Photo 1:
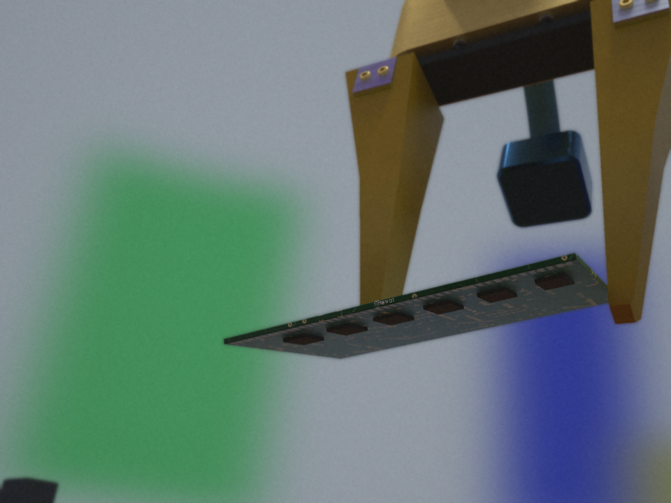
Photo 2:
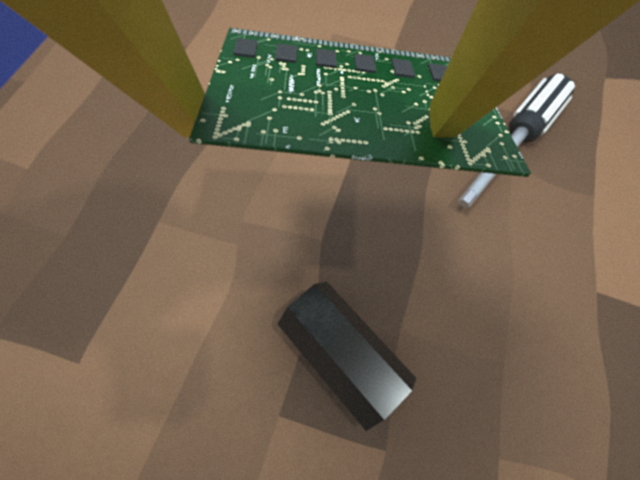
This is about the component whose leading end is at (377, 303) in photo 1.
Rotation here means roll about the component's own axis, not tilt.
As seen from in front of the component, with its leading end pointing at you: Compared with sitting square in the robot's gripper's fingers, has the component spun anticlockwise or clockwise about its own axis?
anticlockwise
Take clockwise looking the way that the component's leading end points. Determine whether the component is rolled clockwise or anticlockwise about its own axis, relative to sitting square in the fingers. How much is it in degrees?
7° clockwise
